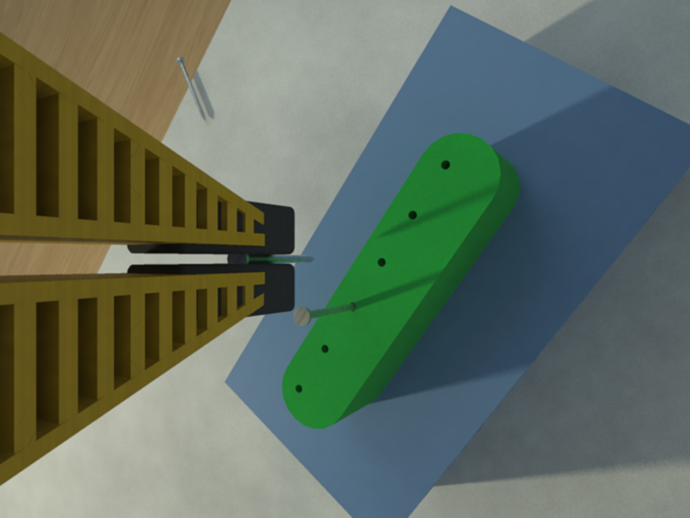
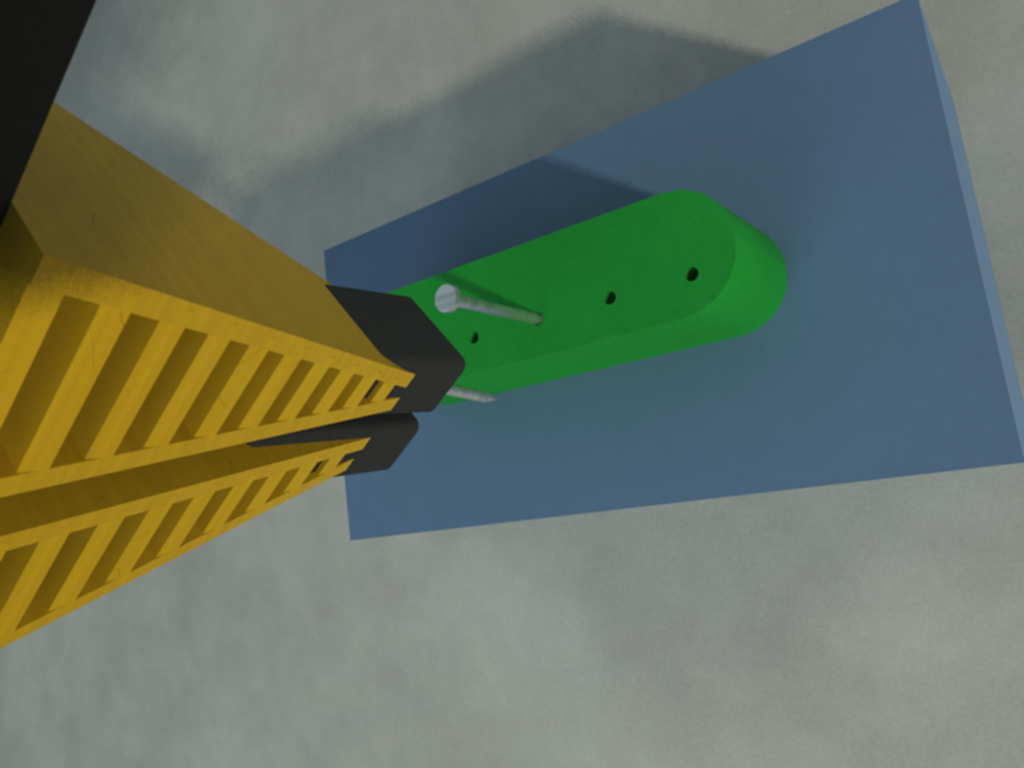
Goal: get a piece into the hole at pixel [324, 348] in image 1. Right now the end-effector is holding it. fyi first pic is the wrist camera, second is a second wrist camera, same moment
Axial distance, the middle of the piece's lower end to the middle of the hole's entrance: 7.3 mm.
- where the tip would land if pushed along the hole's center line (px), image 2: (520, 400)
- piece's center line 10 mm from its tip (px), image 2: (455, 390)
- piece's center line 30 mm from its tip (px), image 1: (258, 259)
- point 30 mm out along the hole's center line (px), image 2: (506, 266)

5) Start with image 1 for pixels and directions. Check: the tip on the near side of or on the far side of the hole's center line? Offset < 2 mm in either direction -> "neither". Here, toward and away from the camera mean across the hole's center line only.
near side

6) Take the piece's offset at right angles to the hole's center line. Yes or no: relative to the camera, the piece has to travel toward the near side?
No
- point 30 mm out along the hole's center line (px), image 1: (259, 369)
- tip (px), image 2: (496, 399)

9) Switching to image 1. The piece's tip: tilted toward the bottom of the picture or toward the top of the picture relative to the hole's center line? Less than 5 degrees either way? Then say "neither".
neither
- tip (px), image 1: (313, 259)
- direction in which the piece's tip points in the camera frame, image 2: [0.66, 0.15, 0.74]

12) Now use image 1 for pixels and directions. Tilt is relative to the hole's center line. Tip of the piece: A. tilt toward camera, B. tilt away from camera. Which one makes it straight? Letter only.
A
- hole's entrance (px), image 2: (609, 297)
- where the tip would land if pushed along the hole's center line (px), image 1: (327, 258)

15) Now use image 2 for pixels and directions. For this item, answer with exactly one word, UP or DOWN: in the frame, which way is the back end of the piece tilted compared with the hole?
UP

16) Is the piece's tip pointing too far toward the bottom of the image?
Yes
